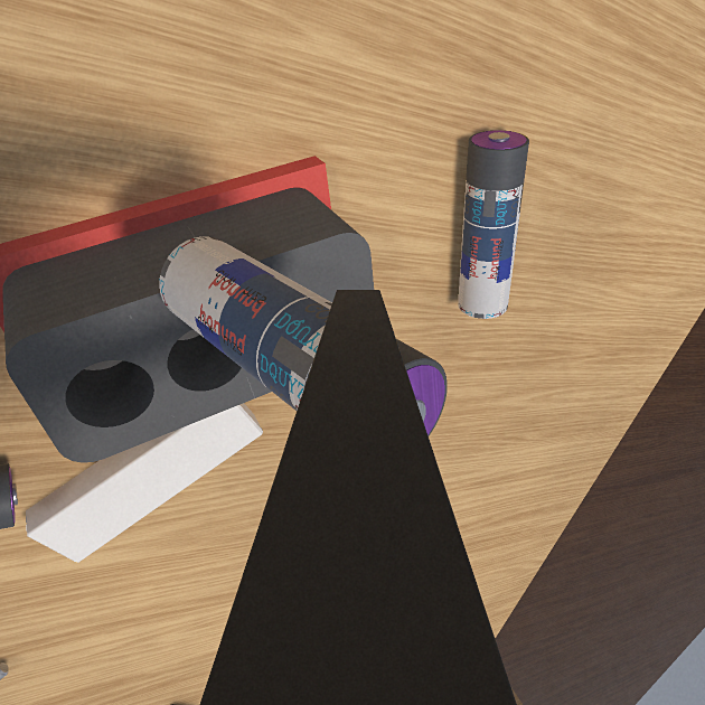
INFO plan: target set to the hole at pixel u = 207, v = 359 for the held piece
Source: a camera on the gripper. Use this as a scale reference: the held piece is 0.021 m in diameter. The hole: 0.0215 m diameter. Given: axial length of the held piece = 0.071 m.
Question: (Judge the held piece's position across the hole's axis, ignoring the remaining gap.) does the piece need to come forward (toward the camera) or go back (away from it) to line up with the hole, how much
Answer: back, 25.3 mm
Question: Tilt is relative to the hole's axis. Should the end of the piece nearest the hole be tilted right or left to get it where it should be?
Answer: right
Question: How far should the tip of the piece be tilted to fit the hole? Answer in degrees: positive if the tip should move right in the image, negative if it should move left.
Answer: +15°
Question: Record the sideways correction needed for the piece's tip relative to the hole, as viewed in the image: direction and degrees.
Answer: Right, 15°
